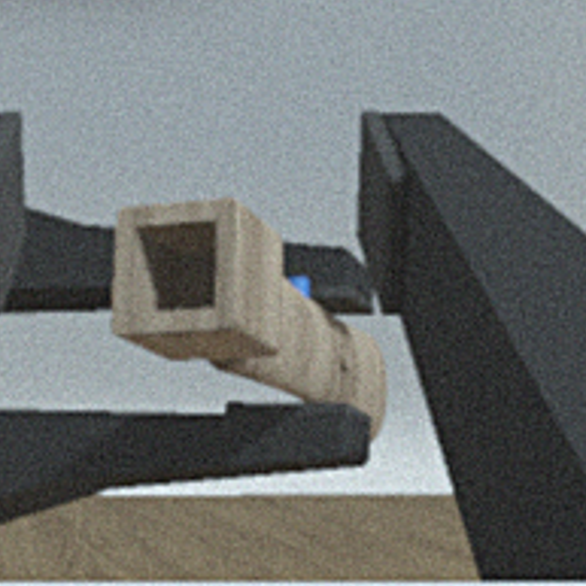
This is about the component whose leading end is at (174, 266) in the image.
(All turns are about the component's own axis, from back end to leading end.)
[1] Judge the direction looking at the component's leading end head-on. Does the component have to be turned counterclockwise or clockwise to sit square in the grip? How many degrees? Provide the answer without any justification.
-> clockwise, 2°
